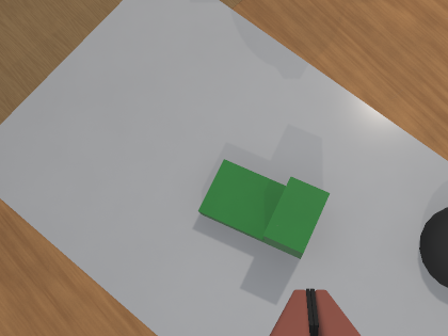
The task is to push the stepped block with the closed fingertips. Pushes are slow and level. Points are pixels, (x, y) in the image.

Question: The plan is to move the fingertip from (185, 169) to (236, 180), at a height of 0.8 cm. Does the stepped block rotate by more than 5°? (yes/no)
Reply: yes
